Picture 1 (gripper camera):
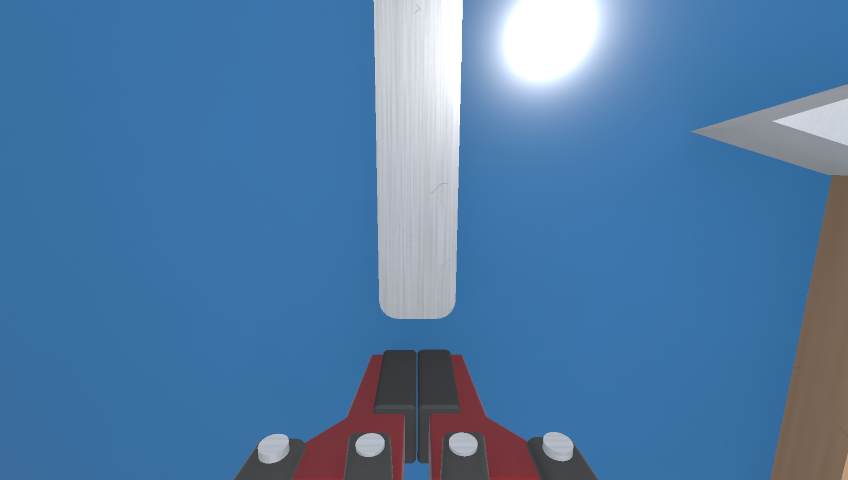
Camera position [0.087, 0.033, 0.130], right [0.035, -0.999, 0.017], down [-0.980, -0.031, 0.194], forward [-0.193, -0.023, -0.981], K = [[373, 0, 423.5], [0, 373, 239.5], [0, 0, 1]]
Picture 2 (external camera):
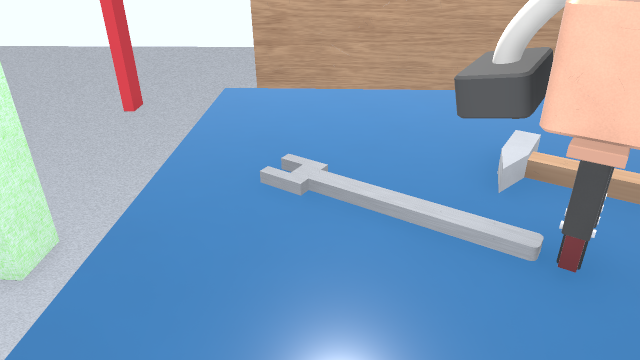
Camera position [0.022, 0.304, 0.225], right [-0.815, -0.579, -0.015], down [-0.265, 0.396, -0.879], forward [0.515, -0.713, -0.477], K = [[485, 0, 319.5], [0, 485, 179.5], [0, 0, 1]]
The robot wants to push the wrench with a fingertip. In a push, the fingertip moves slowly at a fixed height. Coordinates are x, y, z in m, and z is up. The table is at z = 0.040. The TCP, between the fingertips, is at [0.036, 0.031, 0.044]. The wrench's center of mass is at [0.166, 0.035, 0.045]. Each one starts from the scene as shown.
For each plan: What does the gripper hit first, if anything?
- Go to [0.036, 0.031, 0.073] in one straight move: Nothing
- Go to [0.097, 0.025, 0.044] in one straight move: The wrench
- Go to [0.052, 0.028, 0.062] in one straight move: Nothing
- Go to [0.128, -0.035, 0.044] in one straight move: The wrench
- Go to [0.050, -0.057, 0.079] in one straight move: Nothing
